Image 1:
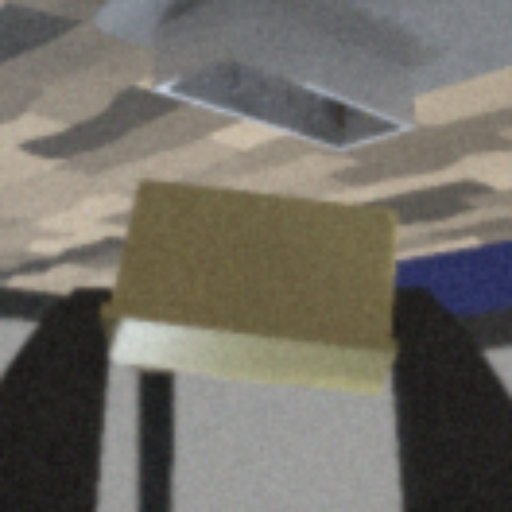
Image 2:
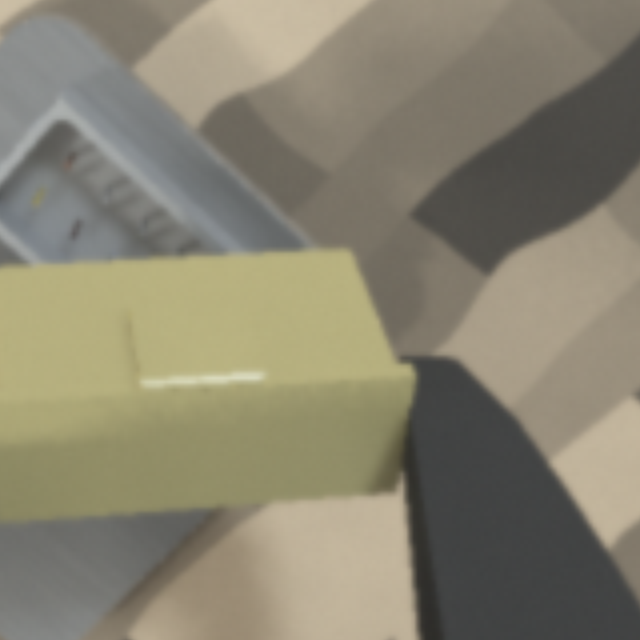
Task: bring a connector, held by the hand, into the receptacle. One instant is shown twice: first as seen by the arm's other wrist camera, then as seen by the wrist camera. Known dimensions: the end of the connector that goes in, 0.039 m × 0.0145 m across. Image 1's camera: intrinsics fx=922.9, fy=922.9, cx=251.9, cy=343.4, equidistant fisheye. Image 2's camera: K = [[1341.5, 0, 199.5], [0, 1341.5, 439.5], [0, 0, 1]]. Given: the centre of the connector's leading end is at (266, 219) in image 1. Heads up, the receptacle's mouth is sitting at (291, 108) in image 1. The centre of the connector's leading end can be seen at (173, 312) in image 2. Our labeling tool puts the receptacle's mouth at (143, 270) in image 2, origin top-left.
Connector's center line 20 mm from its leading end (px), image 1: (249, 335)
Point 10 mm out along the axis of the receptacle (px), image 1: (292, 167)
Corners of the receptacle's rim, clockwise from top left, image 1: (163, 89), (229, 58), (405, 127), (339, 147)
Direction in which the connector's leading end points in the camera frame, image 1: [0.13, -0.90, 0.43]
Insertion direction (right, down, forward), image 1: [0.00, -0.99, 0.12]
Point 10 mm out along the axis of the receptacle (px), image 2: (140, 292)
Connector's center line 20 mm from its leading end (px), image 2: (197, 427)
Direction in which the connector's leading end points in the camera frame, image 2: [-0.13, -0.64, 0.76]
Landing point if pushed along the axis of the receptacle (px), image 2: (176, 270)
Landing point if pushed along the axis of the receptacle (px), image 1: (266, 108)
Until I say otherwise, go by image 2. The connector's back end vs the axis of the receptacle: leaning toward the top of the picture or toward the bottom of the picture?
Down
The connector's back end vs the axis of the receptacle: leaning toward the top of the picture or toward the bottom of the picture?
Down
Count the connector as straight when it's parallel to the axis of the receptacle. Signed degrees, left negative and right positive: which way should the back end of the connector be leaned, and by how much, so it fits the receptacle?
-7°
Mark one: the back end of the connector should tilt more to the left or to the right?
left
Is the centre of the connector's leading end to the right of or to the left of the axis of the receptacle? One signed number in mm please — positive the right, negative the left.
4.0
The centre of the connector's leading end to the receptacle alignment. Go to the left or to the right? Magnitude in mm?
Left, 4.0 mm
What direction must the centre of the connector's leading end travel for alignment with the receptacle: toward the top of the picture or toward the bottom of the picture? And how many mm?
0.0 mm
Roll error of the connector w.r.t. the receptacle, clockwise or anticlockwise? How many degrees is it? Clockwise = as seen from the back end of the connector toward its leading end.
Anticlockwise, 43°
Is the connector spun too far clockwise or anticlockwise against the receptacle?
anticlockwise
